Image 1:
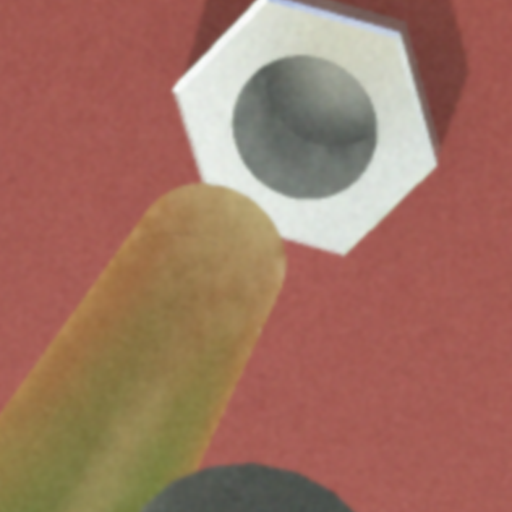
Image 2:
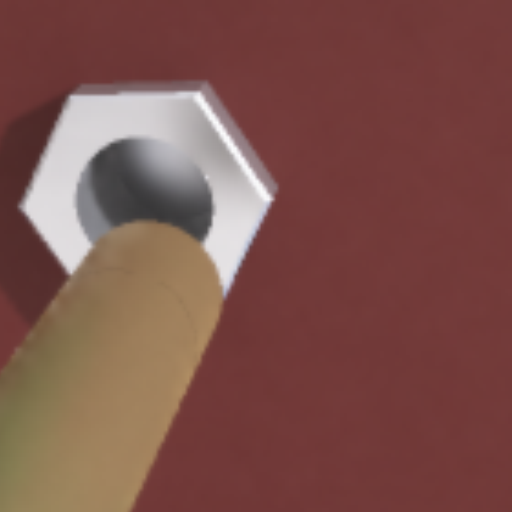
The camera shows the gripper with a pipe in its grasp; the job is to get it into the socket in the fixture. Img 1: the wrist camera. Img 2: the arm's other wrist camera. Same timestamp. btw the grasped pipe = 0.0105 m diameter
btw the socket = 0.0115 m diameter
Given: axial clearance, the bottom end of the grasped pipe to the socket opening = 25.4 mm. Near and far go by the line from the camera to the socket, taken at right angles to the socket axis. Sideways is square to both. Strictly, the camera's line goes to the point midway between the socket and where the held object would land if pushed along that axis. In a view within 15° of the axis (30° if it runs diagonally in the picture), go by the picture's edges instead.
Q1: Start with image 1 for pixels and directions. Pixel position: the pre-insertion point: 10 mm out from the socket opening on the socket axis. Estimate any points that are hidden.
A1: [288, 159]

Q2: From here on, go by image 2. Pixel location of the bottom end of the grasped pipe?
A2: [150, 291]

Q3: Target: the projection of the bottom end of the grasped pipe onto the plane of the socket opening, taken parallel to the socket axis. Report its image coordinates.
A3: [200, 205]

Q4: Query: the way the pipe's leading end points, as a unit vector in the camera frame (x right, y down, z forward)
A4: [0.01, -0.40, 0.91]

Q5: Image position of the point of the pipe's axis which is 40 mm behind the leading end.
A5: [32, 494]

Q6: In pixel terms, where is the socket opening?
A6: [144, 205]

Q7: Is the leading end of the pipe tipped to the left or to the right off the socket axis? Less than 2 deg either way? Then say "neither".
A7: neither

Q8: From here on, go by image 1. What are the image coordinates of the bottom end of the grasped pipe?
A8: [209, 258]

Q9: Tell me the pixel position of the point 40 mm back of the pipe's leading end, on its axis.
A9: [85, 469]

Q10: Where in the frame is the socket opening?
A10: [304, 128]

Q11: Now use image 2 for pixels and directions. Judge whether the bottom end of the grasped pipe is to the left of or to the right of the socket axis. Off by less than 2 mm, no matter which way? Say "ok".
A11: right

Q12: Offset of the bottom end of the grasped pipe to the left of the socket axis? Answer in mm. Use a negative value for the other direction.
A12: -4.7

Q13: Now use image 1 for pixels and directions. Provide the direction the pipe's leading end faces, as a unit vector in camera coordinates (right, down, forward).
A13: [0.01, -0.40, 0.91]

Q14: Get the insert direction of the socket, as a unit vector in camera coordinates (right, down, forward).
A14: [0.01, -0.40, 0.91]

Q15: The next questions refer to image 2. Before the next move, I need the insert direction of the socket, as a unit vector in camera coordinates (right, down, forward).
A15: [0.01, -0.40, 0.91]

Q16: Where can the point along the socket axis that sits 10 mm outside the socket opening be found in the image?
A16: [123, 236]

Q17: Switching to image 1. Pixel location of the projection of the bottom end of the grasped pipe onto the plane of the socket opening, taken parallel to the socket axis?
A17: [262, 168]

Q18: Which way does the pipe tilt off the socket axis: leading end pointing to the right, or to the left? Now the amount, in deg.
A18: 0 deg
